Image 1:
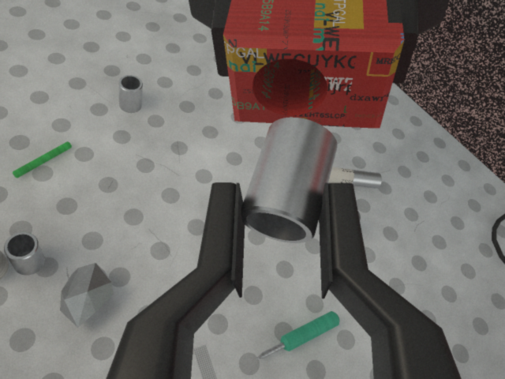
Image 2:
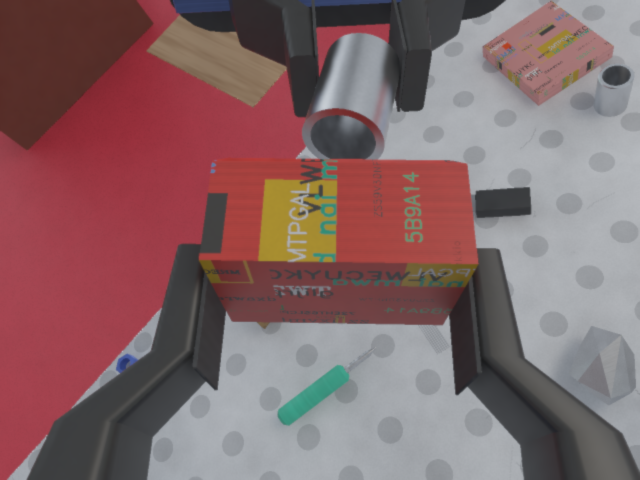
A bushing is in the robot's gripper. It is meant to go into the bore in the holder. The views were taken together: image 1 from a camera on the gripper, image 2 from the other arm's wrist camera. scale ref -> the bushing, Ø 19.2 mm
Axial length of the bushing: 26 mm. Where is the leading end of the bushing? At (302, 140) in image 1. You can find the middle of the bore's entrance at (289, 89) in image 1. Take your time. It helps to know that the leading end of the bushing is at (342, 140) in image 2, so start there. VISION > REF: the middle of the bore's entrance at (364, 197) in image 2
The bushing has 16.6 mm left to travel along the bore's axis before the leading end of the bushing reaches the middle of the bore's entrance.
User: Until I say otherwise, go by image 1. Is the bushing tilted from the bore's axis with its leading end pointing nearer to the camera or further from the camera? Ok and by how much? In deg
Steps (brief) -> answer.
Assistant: If it were straight, the bushing would be seen about 49° from end-on
It's seen about 57° from end-on
Its back end leans 57 - 49 = 8° further from the camera, so its leading end points nearer to the camera
Answer: nearer, 8°
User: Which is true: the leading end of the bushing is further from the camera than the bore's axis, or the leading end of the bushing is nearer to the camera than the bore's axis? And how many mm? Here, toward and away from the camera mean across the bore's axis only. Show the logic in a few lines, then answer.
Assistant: Image 1: leading end at (302, 140), bore at (289, 89)
Image 2: leading end at (342, 140), bore at (364, 197)
Let g be the gap along the axis, d the offset away from image 1's camera, and s the offset to the right in image 1
s ≈ 4.7 mm
In image 1 it looks 13.0 mm out along the axis: 0.68 g + 0.73 d - 0.02 s = 13.0
In image 2 it looks 13.0 mm out along the axis: 0.86 g - 0.52 d + 0.01 s = 13.0
Solving: g = 16.6 mm, d = 2.5 mm
Answer: further, 2.5 mm
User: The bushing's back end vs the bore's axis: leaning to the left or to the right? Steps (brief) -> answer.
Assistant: Leading end at (302, 140)
20 mm back along its center line: (282, 204)
If it were straight, that would be at (297, 202)
The difference has a component of 14.8 px to the left
At about 4.05 px/mm, that's 14.8 / 4.05 = 3.7 mm
Its back end leans asin(3.7 / 20) = 11° that way, so its leading end points to the right
Answer: left
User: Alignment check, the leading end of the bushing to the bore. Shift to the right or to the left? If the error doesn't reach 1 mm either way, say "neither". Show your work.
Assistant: Leading end at (302, 140), bore at (289, 89)
Gap along the axis ≈ 16.6 mm
Pushed straight in, it lands at (305, 96)
Its miss has a component of 16.4 px to the right
Scale that way ≈ 3.47 px/mm
Offset = 16.4 / 3.47 = 4.7 mm
Answer: left
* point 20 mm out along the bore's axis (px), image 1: (284, 142)
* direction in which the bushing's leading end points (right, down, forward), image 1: [0.29, -0.86, 0.42]
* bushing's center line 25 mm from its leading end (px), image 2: (362, 68)
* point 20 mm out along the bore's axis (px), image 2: (363, 120)
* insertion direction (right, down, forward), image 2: [-0.02, 0.90, -0.44]
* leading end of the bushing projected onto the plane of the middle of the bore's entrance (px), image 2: (342, 203)
